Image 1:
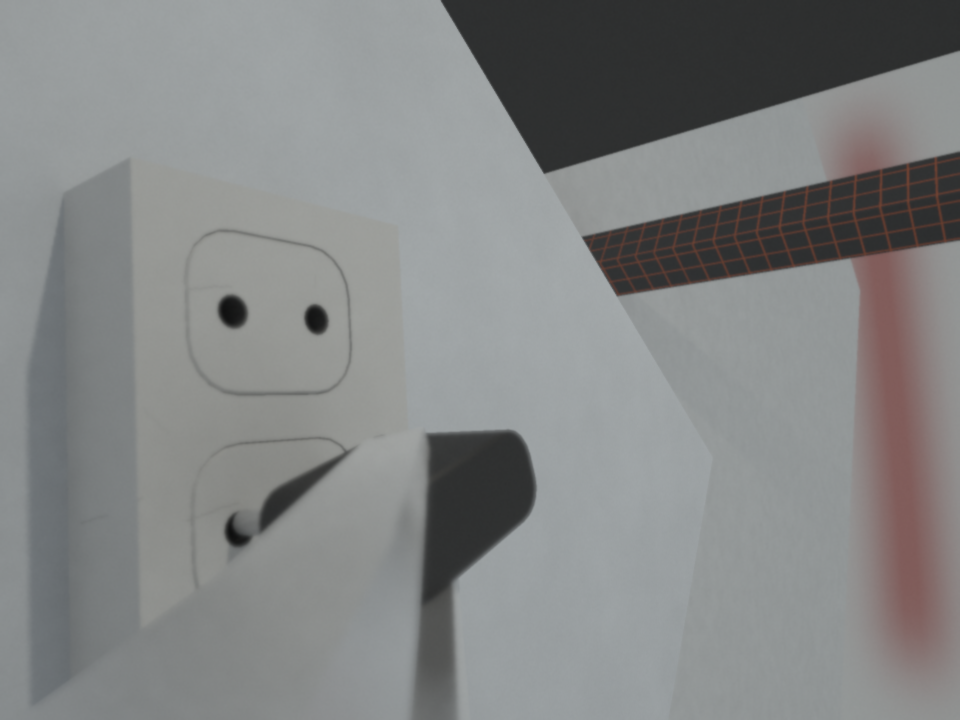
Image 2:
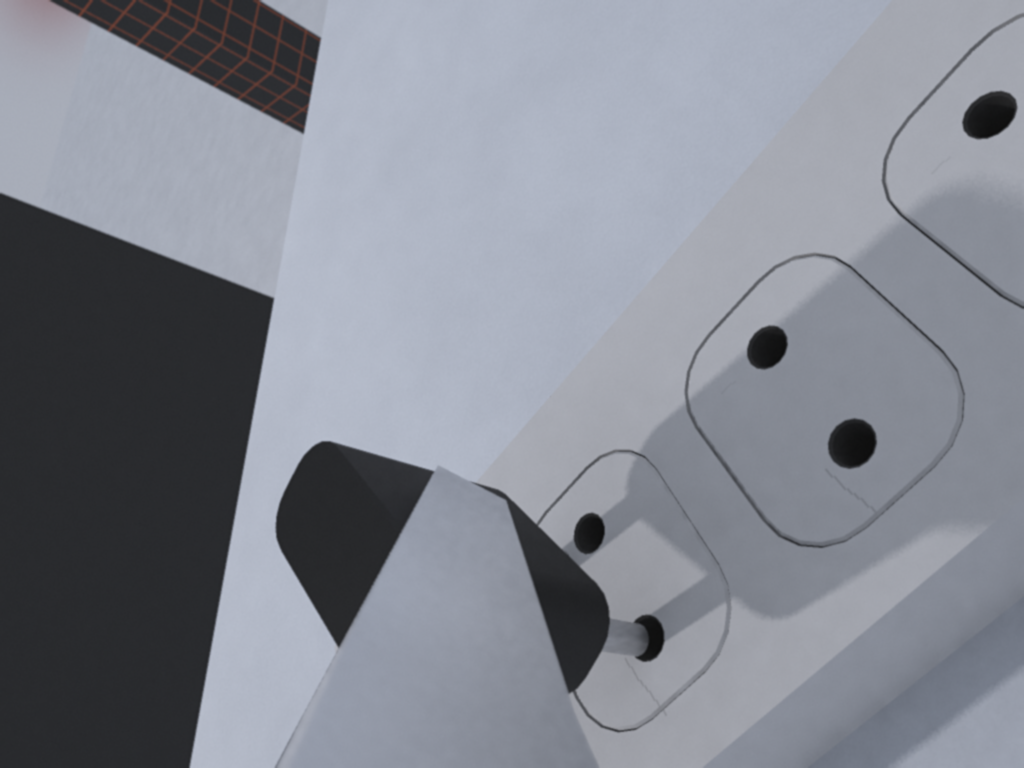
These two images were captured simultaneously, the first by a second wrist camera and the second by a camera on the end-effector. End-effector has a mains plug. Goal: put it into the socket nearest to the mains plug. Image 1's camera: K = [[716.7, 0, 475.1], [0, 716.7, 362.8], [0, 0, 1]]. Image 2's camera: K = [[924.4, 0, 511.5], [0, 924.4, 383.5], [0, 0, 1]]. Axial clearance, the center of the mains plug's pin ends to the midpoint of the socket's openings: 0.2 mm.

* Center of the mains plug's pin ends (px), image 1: (284, 499)
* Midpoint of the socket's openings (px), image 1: (284, 521)
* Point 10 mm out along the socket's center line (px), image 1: (320, 523)
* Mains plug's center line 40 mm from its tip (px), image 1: (451, 505)
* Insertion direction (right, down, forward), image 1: [-0.79, 0.09, 0.60]
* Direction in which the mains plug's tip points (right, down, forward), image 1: [-0.79, 0.09, 0.60]
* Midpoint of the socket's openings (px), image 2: (616, 583)
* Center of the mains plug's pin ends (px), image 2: (597, 599)
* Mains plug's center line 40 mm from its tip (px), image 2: (372, 554)
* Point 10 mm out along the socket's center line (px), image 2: (568, 572)
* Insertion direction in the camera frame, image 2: [0.72, 0.28, 0.64]
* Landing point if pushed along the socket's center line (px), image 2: (598, 600)
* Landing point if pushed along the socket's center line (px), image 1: (284, 499)
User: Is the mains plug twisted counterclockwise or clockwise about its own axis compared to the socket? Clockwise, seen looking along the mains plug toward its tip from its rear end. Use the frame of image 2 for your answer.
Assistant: Counterclockwise
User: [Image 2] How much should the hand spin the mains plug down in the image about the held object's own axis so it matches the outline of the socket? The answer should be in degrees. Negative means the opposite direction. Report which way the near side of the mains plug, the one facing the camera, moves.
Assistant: 17
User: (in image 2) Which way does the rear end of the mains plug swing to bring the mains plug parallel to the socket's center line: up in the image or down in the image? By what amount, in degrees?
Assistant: 0 degrees
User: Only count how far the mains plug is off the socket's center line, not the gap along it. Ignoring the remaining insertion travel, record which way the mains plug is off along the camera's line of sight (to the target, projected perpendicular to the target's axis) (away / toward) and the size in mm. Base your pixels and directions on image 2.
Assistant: Away, 2.7 mm
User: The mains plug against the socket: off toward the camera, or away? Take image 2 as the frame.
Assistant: away
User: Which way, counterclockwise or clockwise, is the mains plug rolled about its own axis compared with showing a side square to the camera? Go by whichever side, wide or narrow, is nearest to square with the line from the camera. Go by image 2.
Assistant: Clockwise
